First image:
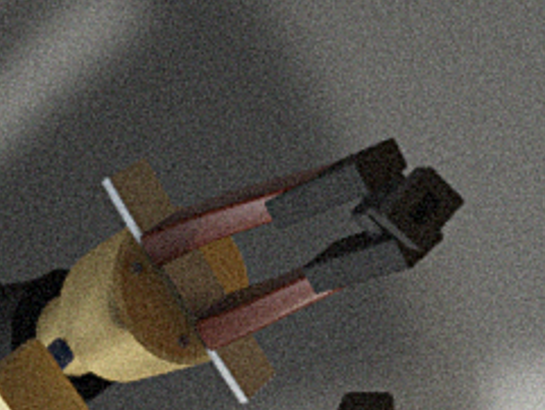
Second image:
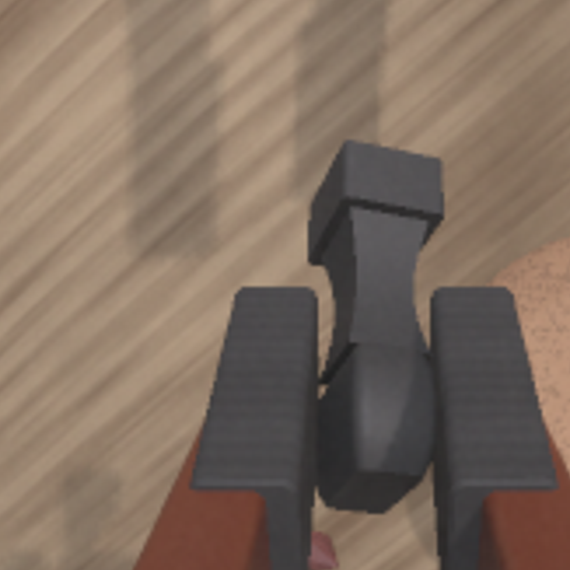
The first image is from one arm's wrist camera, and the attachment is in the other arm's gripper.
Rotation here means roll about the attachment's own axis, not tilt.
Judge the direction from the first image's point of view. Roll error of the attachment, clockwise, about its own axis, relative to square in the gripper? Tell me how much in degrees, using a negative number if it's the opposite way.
-18.8
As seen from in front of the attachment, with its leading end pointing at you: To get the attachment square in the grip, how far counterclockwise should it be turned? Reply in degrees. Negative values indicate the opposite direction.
-18.8
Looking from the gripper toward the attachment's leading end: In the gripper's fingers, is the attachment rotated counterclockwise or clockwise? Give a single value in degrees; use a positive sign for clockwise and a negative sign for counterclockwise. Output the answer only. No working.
+18.8
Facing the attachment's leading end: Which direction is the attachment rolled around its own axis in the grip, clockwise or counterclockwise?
Counterclockwise
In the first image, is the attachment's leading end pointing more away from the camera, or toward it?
Toward
